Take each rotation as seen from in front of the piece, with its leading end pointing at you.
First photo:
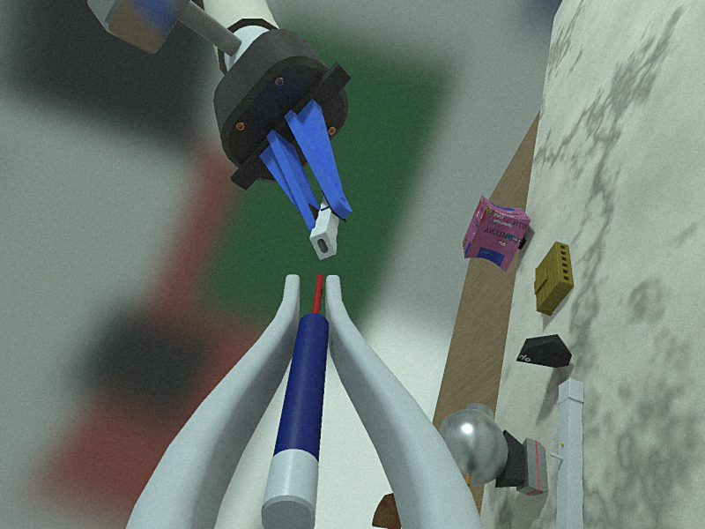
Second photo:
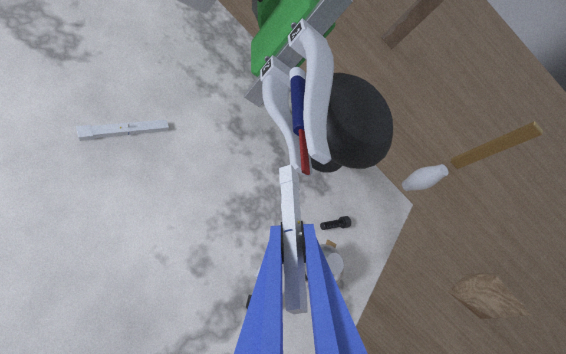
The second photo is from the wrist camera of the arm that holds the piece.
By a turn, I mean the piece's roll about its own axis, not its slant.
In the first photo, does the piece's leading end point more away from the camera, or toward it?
toward

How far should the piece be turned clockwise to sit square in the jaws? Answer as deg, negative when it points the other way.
-21.9

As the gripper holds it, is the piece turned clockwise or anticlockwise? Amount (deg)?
clockwise, 21.9 degrees
